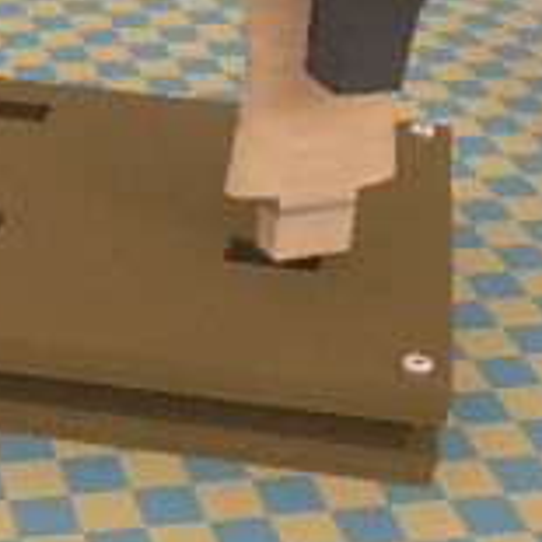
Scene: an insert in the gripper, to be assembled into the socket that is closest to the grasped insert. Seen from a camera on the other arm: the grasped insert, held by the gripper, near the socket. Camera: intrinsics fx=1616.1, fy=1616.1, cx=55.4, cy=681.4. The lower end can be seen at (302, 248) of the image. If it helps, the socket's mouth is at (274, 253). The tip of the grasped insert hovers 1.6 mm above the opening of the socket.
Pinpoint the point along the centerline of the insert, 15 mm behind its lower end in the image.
(312, 158)

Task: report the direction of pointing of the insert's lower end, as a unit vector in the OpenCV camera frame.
[-0.02, 0.79, 0.62]

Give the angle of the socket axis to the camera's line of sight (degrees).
63

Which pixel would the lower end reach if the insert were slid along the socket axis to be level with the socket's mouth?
(301, 257)

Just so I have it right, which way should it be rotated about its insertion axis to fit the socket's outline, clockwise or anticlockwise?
Clockwise

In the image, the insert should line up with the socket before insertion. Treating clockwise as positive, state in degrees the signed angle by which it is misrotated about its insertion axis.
-31°

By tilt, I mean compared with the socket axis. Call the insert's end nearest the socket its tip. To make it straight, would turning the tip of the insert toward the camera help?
No

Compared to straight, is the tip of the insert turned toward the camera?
Yes
